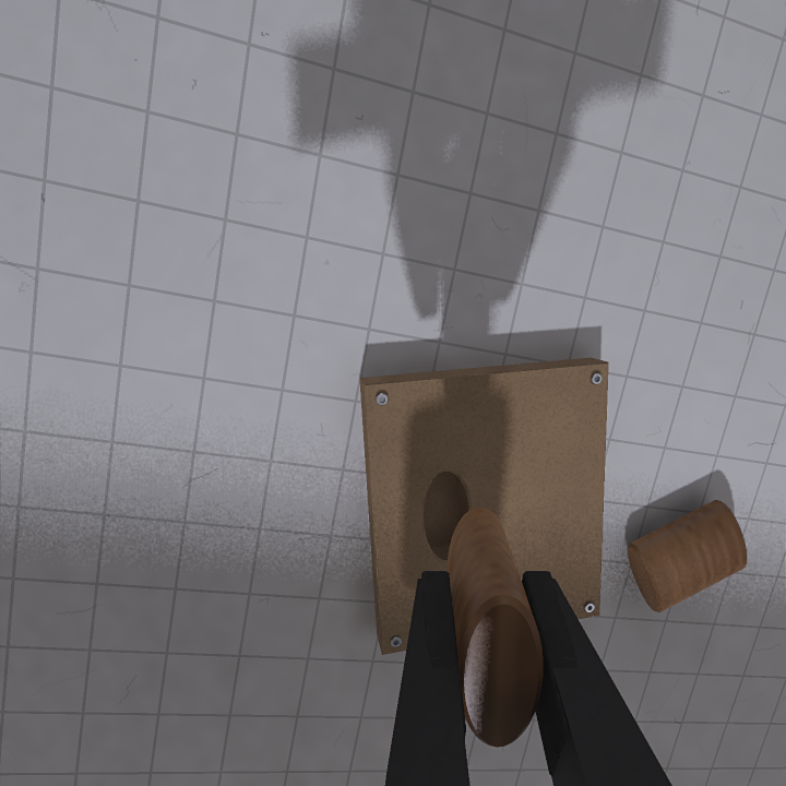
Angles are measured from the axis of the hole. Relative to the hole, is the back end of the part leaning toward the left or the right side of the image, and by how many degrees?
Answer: Toward the left side, 14 degrees
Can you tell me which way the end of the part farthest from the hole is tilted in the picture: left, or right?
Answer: Left
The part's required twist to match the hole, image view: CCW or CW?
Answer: CCW
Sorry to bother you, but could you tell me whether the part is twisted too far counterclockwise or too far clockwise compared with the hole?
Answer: Clockwise
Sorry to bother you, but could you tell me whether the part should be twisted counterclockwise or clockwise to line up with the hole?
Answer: Counterclockwise
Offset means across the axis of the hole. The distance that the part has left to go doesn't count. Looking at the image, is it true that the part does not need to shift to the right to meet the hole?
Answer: No
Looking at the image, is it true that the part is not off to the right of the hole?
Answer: Yes
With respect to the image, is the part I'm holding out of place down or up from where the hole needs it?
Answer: up
